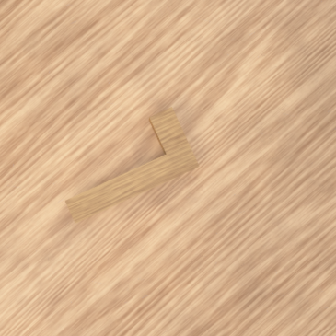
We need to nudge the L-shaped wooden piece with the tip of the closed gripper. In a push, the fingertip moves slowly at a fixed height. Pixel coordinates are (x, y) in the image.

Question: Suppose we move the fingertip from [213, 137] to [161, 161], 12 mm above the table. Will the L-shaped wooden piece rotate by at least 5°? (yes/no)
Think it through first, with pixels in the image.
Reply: In the image, it goes mostly left.
The center of mass is at [140, 171].
The push's line passes through the center of mass.
Pushing left, through the center of mass, slides it with almost no turn.
Answer: no
